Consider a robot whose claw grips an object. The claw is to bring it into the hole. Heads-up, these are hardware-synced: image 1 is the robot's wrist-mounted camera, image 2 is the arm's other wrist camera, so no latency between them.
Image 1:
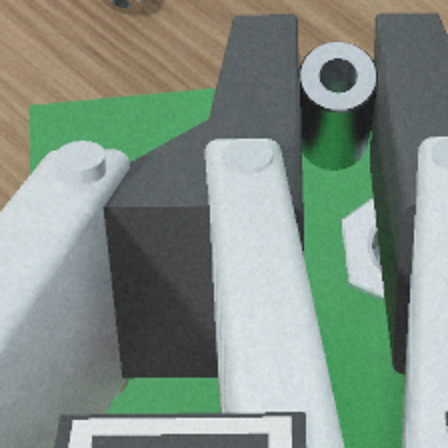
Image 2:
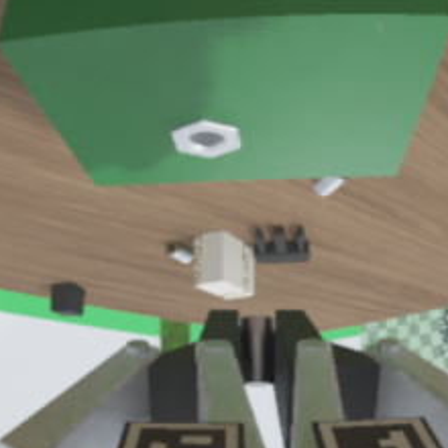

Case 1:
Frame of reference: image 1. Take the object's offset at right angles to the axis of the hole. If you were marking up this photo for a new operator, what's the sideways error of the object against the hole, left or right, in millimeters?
Left, 12.0 mm
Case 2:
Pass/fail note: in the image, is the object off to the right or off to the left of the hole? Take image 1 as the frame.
Off to the left
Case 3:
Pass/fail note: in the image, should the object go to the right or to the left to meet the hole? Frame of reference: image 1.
To the right
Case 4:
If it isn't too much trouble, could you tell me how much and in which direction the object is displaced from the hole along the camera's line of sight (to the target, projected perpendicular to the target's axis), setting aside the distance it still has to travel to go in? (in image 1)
6.4 mm toward the camera
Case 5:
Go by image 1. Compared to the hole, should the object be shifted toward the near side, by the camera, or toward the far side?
Toward the far side, 6.4 mm.
